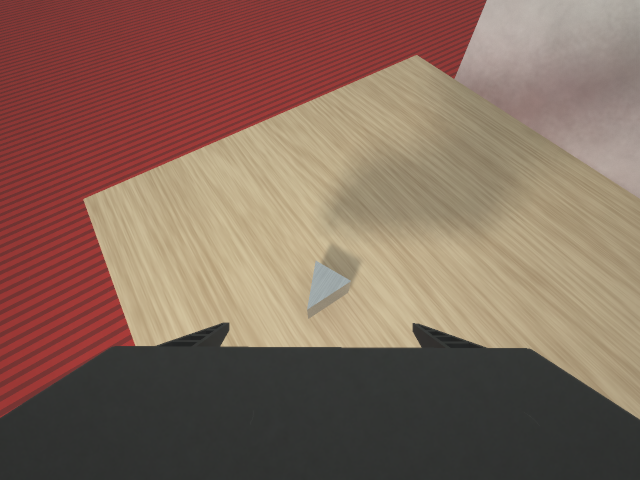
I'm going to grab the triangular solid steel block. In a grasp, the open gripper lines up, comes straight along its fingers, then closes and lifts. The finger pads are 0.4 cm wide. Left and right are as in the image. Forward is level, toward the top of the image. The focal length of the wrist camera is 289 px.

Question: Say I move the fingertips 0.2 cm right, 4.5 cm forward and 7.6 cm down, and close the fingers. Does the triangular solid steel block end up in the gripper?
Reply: No
